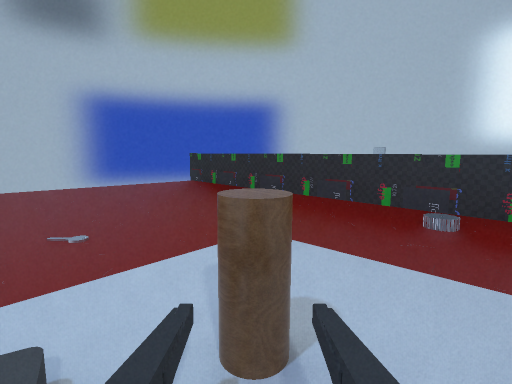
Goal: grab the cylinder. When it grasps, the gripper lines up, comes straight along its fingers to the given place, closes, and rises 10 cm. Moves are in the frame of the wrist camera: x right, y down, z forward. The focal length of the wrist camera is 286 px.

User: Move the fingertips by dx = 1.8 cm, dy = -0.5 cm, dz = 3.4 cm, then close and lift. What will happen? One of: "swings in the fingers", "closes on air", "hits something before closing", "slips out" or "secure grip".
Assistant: hits something before closing

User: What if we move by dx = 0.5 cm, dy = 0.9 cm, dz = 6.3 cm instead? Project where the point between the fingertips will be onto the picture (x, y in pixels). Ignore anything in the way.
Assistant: (262, 285)

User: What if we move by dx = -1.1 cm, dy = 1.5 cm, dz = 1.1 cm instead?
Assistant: (229, 335)

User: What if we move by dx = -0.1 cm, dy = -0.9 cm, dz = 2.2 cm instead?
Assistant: (252, 275)

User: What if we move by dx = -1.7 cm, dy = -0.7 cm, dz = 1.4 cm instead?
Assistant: (217, 286)

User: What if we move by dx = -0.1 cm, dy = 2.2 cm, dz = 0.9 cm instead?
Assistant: (251, 354)

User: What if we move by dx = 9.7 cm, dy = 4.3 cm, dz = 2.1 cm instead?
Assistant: (453, 383)

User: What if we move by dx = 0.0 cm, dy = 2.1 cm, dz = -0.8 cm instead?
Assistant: (252, 375)

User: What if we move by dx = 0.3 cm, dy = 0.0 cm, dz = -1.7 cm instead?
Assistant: (260, 334)
